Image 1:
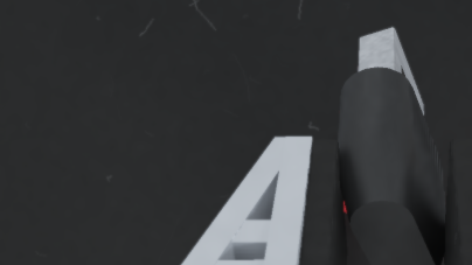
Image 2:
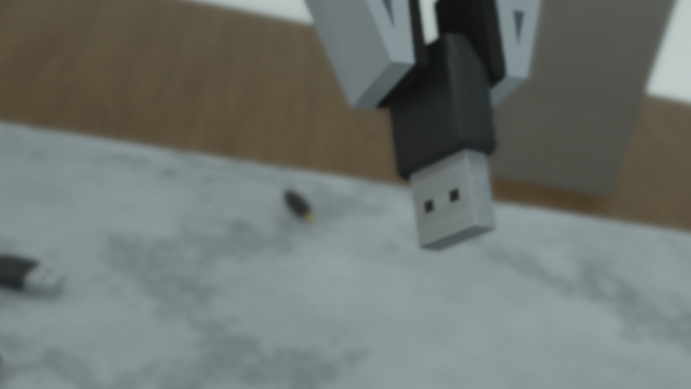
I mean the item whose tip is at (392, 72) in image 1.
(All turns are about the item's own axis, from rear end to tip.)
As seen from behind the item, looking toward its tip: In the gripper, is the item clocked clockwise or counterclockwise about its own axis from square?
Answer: Counterclockwise
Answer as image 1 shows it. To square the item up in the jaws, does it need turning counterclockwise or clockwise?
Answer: Clockwise
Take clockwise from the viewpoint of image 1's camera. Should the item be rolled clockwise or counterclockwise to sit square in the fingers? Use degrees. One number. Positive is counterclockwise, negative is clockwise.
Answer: -18
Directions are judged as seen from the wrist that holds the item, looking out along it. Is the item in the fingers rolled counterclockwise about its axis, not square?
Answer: Yes
